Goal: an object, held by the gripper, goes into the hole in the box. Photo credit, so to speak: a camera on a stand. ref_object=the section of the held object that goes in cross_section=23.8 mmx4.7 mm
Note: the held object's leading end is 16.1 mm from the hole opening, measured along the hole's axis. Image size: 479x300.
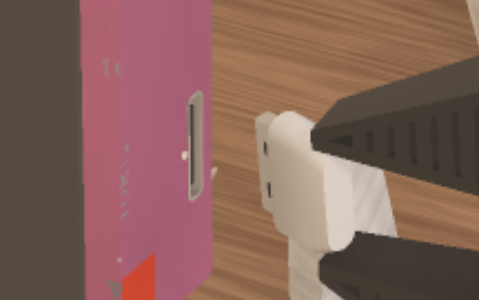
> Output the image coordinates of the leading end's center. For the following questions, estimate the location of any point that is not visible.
(266, 159)

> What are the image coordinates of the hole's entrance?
(195, 146)

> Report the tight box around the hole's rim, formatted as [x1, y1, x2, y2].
[189, 92, 201, 199]

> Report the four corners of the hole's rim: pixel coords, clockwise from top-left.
(189, 100), (200, 92), (201, 190), (190, 199)

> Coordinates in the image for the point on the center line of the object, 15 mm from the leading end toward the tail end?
(308, 184)

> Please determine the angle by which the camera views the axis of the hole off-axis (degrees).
63

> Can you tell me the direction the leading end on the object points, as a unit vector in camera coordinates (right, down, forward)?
[-0.68, -0.24, 0.69]

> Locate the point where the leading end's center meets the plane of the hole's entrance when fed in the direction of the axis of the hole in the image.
(203, 146)

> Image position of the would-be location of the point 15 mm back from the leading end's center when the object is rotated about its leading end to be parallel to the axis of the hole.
(326, 172)

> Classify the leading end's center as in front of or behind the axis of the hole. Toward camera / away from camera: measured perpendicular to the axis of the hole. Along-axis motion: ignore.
Behind

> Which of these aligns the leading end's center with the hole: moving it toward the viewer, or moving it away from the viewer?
Toward

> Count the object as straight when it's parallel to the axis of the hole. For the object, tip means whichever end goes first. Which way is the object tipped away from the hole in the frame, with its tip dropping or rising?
rising

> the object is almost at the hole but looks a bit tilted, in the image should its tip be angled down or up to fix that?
its tip should be angled down.

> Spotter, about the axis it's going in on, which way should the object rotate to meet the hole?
Clockwise

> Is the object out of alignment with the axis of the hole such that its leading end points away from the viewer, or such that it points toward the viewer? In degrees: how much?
21° away
